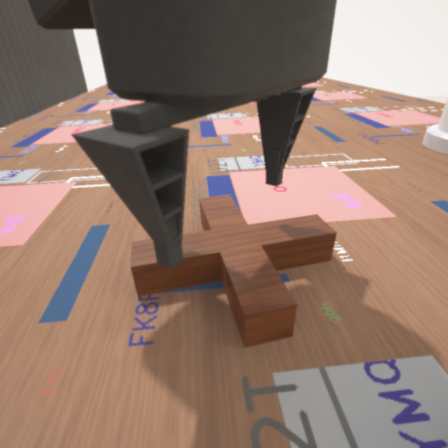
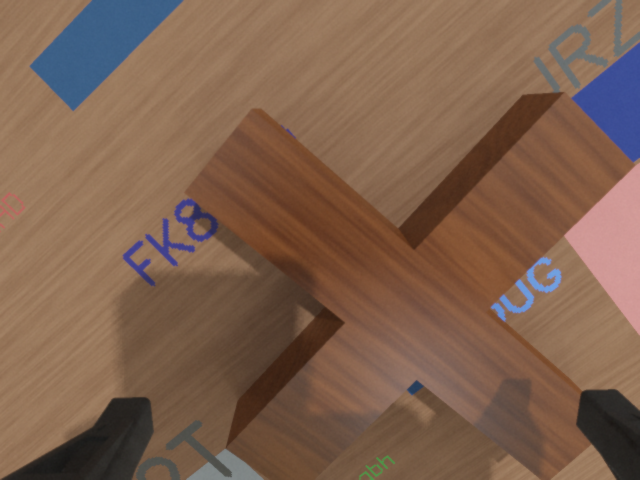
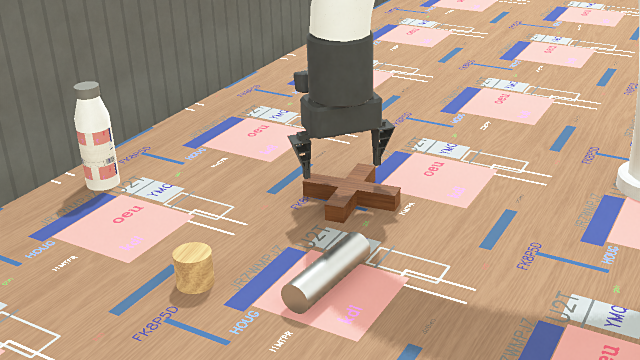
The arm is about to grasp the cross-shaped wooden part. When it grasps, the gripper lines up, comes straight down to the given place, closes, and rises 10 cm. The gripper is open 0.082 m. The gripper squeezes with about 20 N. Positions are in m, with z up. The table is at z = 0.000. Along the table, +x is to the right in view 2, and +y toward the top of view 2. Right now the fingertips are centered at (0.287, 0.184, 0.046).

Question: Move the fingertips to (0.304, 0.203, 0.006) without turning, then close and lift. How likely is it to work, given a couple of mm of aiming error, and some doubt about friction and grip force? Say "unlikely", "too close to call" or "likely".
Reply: too close to call
